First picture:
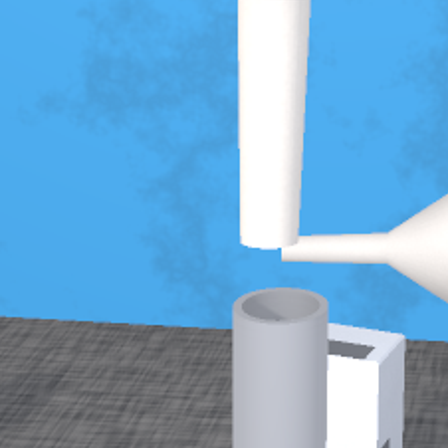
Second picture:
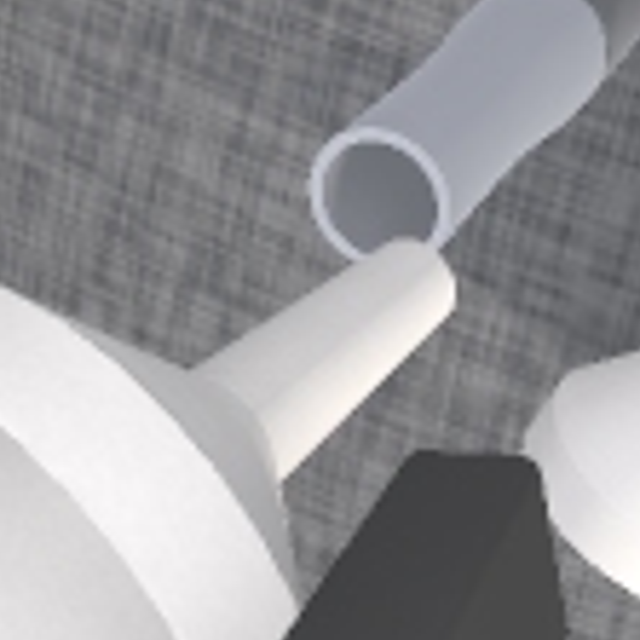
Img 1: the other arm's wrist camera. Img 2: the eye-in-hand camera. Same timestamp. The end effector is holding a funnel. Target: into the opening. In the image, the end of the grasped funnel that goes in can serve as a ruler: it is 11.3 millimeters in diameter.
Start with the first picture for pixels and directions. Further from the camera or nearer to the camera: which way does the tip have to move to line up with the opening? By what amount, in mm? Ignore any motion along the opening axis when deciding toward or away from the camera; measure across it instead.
8.5 mm further
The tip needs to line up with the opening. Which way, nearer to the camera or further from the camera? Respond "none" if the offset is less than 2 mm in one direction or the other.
Further
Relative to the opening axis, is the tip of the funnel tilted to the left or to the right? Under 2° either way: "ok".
ok
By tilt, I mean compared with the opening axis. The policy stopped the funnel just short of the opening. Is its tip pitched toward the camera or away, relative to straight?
Its tip is pitched toward the camera.
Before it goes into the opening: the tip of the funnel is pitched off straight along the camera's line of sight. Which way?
Toward the lens
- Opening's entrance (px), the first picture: (280, 305)
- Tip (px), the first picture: (269, 241)
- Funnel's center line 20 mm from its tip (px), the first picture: (271, 116)
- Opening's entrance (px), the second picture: (379, 200)
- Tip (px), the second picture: (412, 283)
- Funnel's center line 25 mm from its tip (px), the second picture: (291, 380)
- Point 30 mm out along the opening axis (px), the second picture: (268, 309)
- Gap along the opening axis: 14.1 mm
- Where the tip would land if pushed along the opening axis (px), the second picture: (455, 233)
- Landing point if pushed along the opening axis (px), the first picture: (268, 325)
